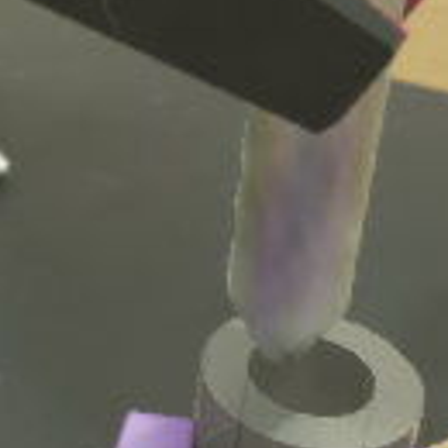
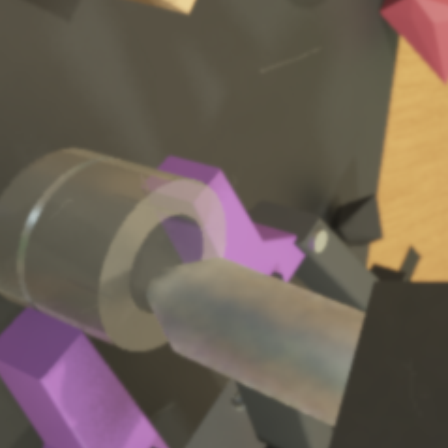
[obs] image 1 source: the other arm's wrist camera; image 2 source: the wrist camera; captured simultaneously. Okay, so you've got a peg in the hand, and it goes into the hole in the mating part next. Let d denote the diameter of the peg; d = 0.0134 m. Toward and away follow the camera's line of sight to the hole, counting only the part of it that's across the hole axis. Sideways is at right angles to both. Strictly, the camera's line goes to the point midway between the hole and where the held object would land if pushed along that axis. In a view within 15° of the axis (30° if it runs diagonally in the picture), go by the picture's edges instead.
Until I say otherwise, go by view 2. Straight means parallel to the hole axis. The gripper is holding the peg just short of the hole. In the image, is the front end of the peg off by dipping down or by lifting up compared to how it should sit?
up
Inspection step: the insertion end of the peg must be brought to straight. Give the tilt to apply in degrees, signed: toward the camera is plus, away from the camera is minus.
-3°
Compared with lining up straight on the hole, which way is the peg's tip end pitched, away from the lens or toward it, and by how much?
Toward the lens, 3°
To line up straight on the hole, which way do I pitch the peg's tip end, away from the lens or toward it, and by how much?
Away from the lens, 3°
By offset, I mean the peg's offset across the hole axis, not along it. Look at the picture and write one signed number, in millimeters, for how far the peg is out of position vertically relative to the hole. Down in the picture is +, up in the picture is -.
+3.3 mm
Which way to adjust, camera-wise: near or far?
Far.
